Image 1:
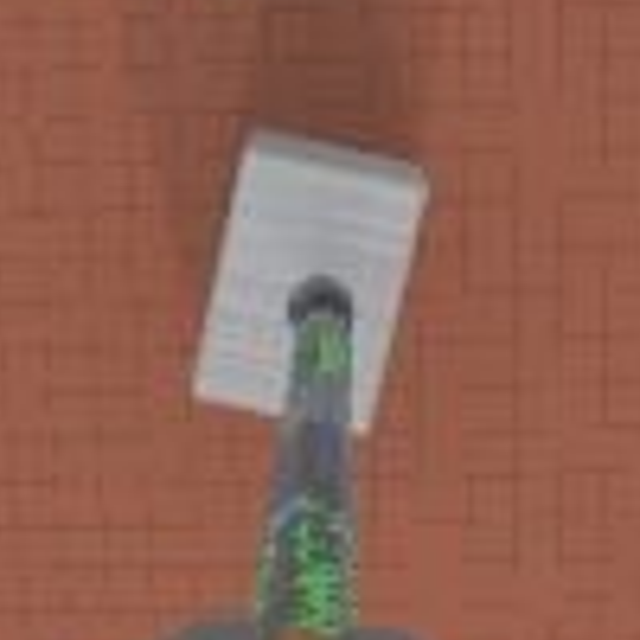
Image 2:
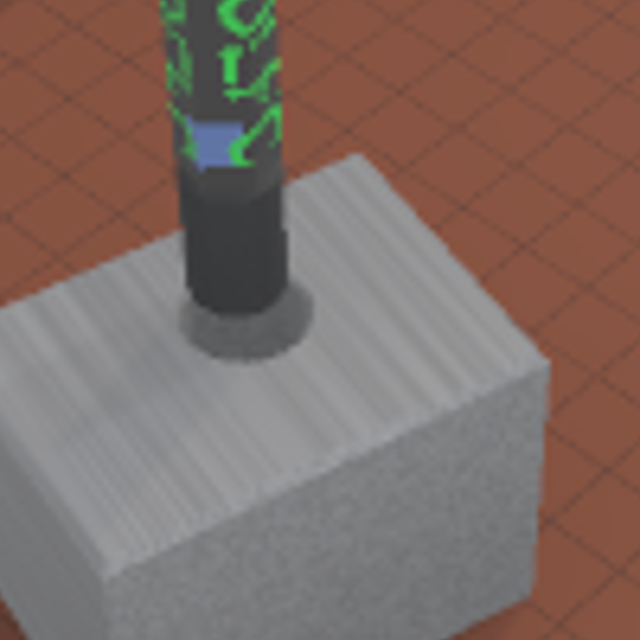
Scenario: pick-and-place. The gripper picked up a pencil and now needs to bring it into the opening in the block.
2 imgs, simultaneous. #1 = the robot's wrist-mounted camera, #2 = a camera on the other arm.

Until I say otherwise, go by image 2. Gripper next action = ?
It's lined up and straight, so slide it straight in.
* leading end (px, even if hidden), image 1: [325, 314]
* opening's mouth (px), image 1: [320, 310]
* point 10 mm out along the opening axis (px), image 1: [319, 324]
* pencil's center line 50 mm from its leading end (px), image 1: [319, 398]
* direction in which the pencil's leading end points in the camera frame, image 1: [0.04, -0.22, 0.97]
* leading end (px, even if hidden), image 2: [237, 288]
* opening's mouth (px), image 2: [245, 312]
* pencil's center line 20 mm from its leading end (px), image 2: [224, 97]
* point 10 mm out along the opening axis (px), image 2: [239, 222]
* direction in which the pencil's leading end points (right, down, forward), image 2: [0.00, 0.63, 0.78]
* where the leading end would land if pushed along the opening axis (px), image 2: [239, 306]
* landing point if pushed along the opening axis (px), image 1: [325, 311]

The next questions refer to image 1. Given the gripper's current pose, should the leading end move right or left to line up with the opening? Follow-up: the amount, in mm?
left, 0.8 mm

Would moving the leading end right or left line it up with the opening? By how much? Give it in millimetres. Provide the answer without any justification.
left, 0.8 mm
